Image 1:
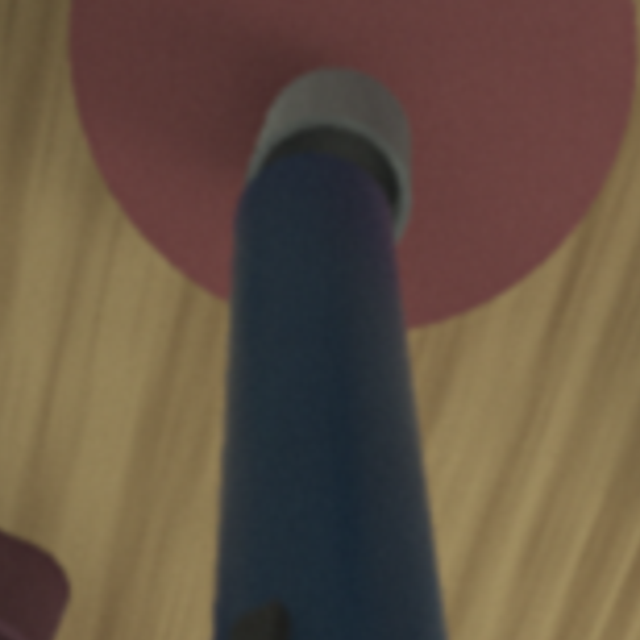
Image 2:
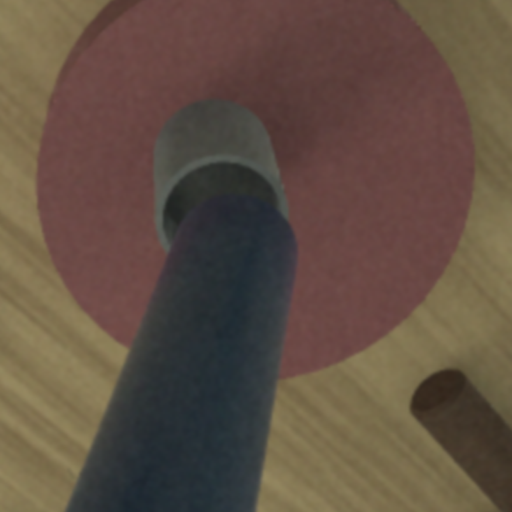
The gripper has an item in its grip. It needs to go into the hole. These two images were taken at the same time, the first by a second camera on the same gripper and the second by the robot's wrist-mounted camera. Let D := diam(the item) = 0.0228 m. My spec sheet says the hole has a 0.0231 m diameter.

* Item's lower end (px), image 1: (313, 226)
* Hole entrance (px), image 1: (327, 199)
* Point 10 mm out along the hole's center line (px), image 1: (323, 219)
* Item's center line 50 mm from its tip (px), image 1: (321, 422)
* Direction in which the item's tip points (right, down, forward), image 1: [-0.06, -0.60, 0.79]
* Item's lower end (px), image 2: (235, 253)
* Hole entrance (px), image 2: (221, 218)
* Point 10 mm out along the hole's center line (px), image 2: (225, 239)
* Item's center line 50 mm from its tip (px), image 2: (197, 389)
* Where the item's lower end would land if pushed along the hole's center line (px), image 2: (229, 216)
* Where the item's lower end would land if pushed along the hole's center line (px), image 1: (319, 193)
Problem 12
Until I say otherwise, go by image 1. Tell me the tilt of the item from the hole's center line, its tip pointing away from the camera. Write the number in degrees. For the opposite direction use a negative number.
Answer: -8
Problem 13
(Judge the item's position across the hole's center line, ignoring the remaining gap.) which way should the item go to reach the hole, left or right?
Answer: right
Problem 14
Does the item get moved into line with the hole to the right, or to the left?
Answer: right
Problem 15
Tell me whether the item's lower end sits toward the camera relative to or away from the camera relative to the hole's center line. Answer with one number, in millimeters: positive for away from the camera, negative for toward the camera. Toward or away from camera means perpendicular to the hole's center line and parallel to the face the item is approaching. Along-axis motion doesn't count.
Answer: -0.8
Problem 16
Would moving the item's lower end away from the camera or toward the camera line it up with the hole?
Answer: Away
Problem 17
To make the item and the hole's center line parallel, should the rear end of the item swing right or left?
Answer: Left
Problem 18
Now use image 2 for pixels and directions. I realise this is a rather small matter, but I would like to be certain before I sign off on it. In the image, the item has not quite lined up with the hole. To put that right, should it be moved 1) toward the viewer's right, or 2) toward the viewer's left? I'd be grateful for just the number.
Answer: 2
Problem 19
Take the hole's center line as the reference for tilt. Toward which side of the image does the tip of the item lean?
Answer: Right
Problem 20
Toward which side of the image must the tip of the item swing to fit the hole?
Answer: Left
